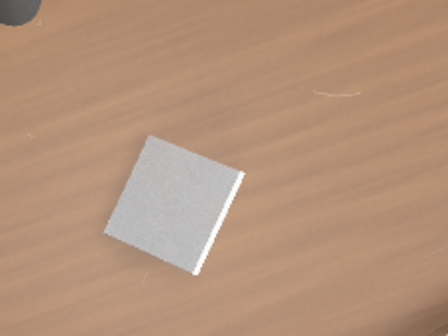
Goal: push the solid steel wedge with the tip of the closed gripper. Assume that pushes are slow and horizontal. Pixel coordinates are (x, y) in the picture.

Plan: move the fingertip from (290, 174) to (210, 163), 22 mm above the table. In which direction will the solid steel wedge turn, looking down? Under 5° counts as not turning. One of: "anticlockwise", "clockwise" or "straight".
anticlockwise
